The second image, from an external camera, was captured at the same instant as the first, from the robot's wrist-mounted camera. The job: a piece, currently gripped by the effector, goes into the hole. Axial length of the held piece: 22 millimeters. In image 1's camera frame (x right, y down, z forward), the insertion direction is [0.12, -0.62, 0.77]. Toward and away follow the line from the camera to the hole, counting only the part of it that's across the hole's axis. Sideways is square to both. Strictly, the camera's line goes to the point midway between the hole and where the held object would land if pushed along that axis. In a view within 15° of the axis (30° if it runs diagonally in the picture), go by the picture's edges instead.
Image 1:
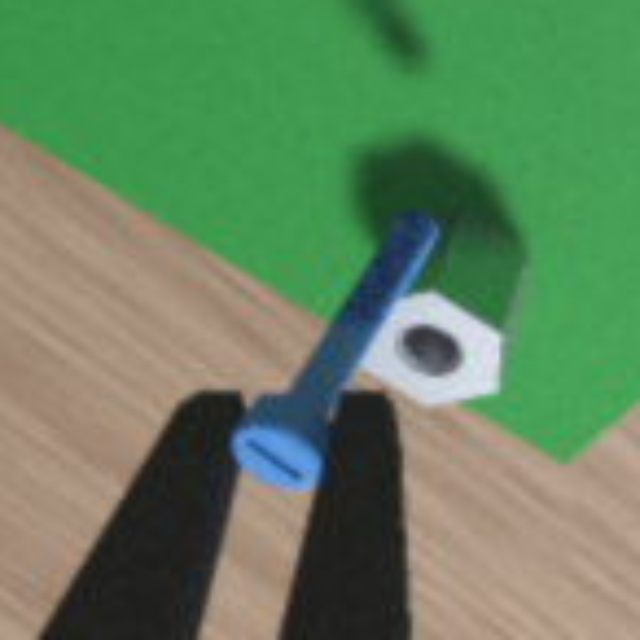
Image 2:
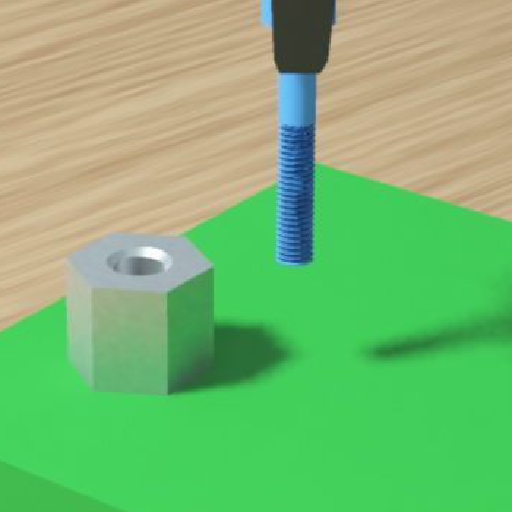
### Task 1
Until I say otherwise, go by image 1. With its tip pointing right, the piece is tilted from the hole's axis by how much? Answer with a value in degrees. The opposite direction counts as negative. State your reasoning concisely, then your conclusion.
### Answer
Tip at x=418, y=225
20 mm back along its center line: x=286, y=437
If it were straight, that would be at x=332, y=445
The difference has a component of 46.1 px left
At about 17.14 px/mm, that's 46.1 / 17.14 = 2.7 mm
Its back end leans asin(2.7 / 20) = 8° that way, so its tip points right
Answer: 8
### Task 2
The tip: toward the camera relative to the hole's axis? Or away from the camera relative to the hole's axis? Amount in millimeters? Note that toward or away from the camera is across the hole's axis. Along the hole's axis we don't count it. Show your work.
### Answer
Image 1: tip at x=418, y=225, hole at x=429, y=350
Image 2: tip at x=294, y=260, hole at x=139, y=261
Let g be the gap along the axis, d the offset away from image 1's camera, and s the offset to the right in image 1
s ≈ -3.7 mm
In image 1 it looks -7.7 mm out along the axis: 0.74 g + 0.68 d + 0.01 s = -7.7
In image 2 it looks 12.2 mm across the axis (right is positive): -0.93 d - 0.37 s = 12.2
Solving: g = 0.3 mm, d = -11.6 mm
Answer: Toward, 11.6 mm
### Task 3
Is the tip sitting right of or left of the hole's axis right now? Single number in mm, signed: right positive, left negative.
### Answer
-3.7
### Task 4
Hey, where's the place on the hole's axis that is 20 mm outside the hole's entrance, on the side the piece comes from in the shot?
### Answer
x=350, y=572
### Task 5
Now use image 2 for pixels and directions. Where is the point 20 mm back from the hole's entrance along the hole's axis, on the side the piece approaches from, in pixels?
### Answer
x=136, y=21
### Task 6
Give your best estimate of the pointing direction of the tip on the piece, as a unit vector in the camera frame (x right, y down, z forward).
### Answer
[-0.01, 0.94, 0.34]
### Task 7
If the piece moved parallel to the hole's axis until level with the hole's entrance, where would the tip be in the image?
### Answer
x=294, y=264
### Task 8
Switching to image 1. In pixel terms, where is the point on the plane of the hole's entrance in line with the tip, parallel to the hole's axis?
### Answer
x=419, y=222
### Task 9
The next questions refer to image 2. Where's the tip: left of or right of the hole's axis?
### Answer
Right
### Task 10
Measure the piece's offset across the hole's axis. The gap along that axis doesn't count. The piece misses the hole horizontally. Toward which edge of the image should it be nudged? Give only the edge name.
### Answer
left
